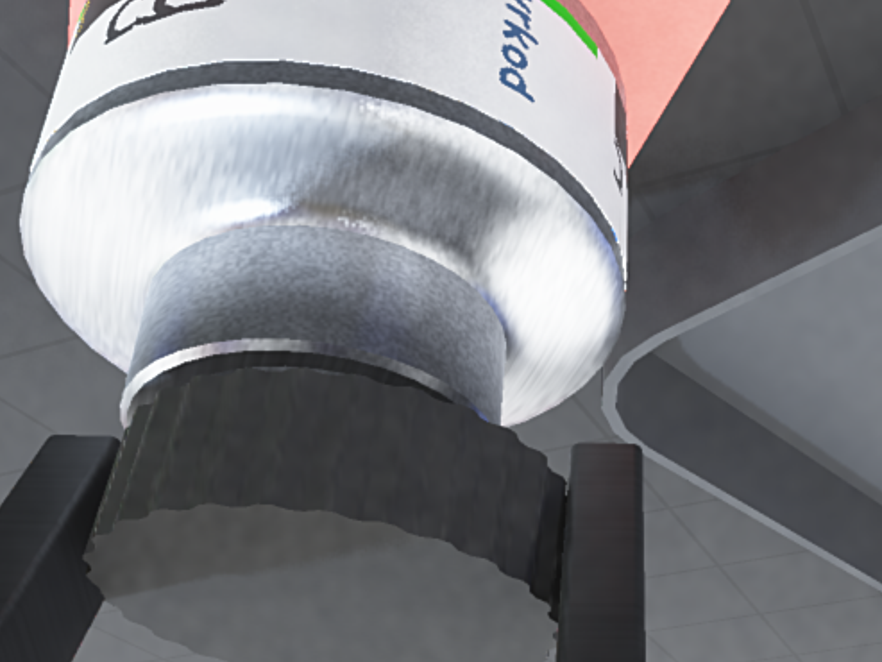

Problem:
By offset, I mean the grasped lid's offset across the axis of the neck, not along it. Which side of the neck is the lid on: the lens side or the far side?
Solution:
the lens side

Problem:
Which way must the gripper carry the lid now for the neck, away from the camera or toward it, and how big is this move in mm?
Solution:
Away from the camera, 4.0 mm.
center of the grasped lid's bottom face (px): (356, 490)
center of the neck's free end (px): (314, 448)
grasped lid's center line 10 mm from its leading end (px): (336, 578)
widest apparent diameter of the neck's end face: 365 px
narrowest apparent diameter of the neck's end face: 170 px
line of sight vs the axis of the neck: 61°
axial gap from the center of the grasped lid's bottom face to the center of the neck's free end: 6.4 mm
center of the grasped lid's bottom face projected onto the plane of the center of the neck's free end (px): (363, 437)
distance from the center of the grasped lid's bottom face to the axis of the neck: 6.2 mm
